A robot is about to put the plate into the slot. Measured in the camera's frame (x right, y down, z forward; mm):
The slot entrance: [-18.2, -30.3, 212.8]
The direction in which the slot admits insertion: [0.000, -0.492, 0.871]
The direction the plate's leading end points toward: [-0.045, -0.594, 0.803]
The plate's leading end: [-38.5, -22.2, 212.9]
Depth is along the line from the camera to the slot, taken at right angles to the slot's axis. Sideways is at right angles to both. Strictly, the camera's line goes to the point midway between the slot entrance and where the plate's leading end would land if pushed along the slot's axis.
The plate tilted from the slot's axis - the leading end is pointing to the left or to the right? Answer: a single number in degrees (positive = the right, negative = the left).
-5
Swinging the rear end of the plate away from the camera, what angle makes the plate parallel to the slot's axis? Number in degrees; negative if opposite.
-6
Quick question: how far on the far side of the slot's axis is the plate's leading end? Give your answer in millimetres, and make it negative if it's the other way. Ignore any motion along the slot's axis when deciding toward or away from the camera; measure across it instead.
13.3
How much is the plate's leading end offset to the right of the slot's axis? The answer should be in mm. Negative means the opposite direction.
-16.9
